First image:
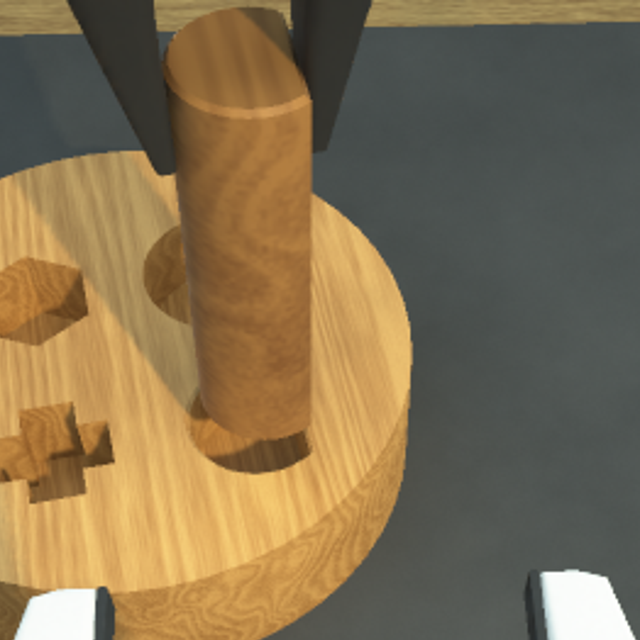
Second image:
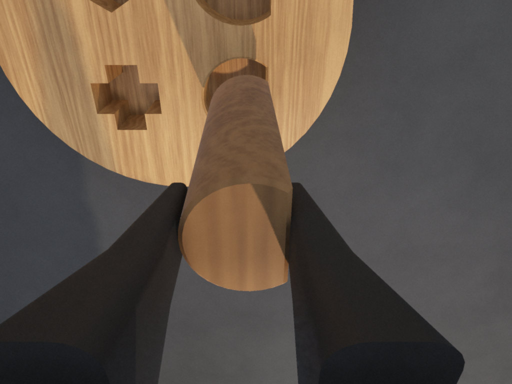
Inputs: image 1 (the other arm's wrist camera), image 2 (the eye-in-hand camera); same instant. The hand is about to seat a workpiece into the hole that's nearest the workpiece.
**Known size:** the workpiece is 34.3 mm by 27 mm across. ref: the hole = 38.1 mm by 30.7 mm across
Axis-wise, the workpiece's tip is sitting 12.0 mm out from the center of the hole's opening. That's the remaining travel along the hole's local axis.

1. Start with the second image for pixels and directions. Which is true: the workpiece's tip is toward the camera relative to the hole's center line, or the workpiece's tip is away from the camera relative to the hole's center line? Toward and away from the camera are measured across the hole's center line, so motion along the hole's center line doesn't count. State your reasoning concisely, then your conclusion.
The second image: tip at (246, 111), hole at (242, 98)
The first image: tip at (264, 392), hole at (257, 415)
Let g be the gap along the axis, d the offset away from the second image's camera, and s the offset to the right in the second image
s ≈ 2.7 mm
In the second image it looks 5.5 mm out along the axis: 0.29 g + 0.96 d - 0.02 s = 5.5
In the first image it looks 5.9 mm out along the axis: 0.64 g - 0.77 d = 5.9
Solving: g = 11.9 mm, d = 2.2 mm
Answer: Away
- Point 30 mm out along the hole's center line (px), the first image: (249, 340)
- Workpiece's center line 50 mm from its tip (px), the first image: (257, 247)
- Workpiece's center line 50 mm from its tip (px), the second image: (247, 156)
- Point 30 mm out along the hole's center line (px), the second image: (239, 119)
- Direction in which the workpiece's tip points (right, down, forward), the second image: [-0.03, -0.50, 0.87]
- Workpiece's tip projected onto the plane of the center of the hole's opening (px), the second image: (247, 103)
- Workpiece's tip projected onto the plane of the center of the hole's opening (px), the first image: (267, 421)
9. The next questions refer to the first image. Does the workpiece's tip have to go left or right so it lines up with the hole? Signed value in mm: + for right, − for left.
-2.7
